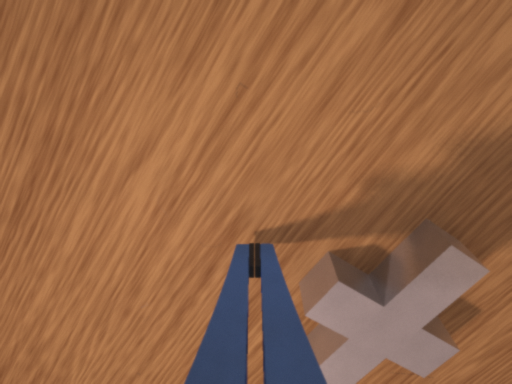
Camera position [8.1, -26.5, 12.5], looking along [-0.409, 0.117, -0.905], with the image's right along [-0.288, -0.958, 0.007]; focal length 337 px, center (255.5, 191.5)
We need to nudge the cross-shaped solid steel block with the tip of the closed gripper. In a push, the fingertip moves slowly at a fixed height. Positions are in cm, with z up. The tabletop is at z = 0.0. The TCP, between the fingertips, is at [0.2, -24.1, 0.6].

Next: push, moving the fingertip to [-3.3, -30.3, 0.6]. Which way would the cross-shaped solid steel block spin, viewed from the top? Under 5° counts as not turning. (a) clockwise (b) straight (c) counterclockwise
a
